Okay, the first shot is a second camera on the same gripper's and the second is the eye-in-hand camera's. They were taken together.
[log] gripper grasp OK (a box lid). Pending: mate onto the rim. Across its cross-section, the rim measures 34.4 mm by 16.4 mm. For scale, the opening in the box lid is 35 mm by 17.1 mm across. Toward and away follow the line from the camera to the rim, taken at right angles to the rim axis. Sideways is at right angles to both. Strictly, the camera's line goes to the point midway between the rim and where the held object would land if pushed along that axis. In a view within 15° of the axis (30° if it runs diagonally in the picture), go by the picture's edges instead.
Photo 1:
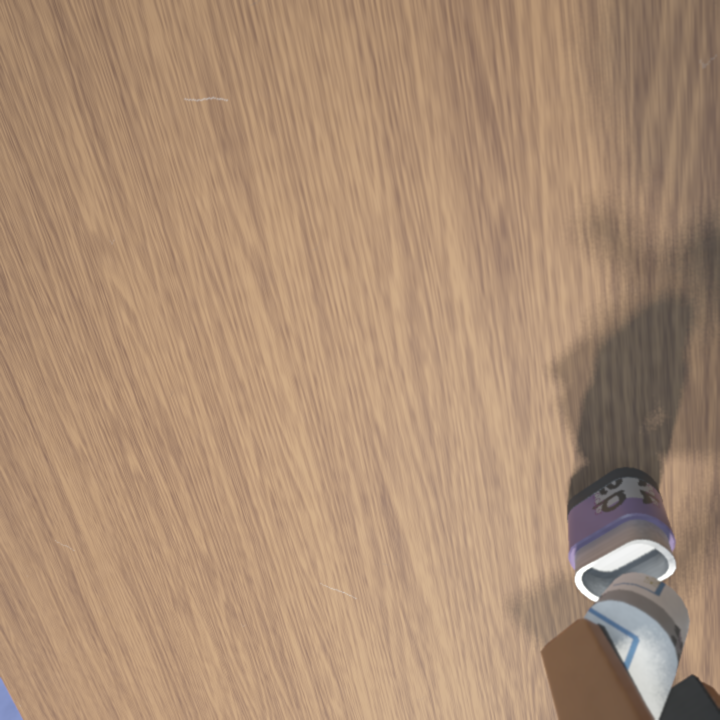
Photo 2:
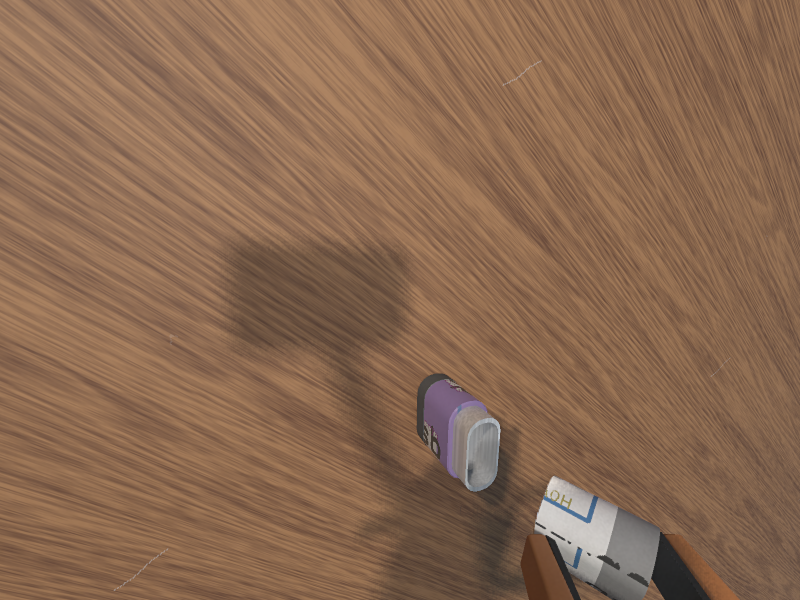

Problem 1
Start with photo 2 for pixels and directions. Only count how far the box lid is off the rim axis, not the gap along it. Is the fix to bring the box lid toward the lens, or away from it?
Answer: Toward the lens, 4 mm.
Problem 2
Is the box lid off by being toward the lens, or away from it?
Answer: Away from the lens, 4 mm.
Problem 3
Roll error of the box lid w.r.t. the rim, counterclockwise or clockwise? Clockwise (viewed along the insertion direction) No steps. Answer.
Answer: counterclockwise
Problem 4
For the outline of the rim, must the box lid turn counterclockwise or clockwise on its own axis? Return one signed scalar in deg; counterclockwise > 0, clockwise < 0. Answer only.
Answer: -30.3
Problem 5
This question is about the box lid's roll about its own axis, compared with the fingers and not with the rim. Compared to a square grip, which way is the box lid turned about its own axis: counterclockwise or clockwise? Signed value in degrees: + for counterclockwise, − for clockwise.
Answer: 25.4
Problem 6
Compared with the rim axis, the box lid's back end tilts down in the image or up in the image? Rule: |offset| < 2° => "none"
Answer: up
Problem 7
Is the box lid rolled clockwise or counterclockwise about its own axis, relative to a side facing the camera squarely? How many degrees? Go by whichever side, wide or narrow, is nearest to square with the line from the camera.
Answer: clockwise, 17.0°
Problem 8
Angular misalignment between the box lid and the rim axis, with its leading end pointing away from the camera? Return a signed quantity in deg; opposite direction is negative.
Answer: -24.9
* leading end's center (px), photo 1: (635, 639)
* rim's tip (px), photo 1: (622, 572)
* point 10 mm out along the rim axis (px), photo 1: (626, 595)
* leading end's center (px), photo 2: (543, 513)
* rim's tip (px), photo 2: (482, 455)
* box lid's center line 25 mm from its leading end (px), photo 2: (628, 561)
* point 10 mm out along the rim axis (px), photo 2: (498, 470)
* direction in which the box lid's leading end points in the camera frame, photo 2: [-0.77, -0.23, 0.60]
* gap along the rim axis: 31 mm
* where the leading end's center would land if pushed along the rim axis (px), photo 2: (489, 459)
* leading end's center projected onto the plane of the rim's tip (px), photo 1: (622, 562)
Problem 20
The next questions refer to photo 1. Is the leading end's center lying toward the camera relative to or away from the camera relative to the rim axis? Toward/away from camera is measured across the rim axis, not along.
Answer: toward
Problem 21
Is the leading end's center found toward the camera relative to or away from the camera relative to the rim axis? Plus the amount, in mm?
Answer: toward, 4 mm
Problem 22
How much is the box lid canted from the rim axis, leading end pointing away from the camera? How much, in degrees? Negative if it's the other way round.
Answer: 27.9
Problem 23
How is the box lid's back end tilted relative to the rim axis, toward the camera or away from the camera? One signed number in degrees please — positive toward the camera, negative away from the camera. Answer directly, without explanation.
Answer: 27.9
